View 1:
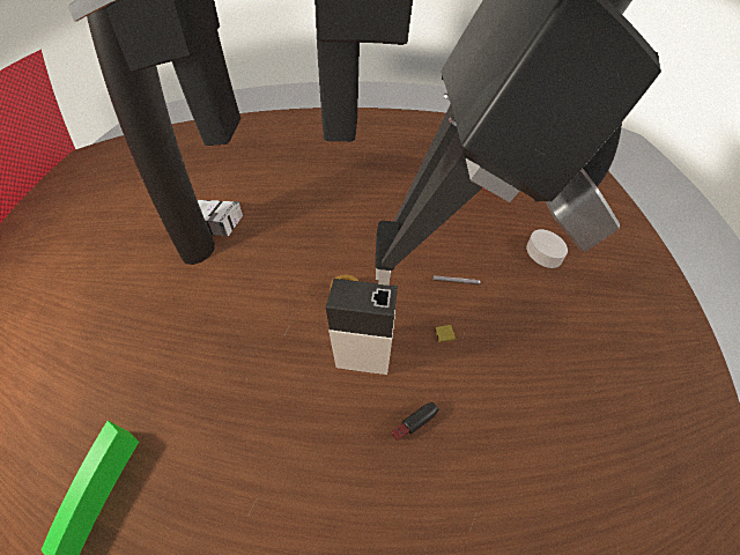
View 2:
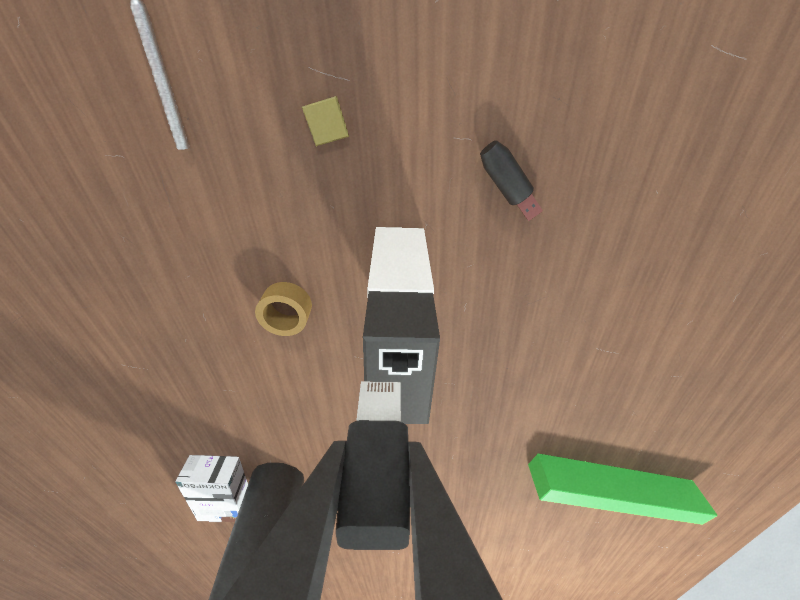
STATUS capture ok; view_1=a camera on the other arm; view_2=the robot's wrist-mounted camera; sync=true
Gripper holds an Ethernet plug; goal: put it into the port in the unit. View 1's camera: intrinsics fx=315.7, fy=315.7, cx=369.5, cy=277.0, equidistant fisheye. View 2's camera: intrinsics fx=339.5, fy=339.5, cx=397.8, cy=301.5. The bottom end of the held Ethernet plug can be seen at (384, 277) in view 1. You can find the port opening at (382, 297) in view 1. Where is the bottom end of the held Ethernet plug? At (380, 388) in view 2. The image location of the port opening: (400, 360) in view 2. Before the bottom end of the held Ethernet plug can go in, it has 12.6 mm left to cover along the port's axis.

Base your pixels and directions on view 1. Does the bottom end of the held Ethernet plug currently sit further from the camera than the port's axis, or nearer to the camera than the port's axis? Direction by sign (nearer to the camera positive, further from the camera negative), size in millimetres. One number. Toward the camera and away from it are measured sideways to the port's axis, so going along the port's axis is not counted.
-6.0

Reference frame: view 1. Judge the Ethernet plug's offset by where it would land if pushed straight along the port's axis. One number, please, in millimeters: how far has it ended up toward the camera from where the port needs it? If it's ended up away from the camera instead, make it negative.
-6.0 mm
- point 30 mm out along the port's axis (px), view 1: (384, 265)
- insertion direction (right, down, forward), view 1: [-0.01, 0.66, 0.76]
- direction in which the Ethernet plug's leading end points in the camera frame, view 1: [-0.01, 0.66, 0.76]
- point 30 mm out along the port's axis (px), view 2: (401, 441)
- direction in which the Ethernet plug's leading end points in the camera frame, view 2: [0.00, -0.56, 0.83]
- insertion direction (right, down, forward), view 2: [0.00, -0.56, 0.83]
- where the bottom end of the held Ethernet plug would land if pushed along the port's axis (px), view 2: (382, 359)
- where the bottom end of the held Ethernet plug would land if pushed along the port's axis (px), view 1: (383, 290)
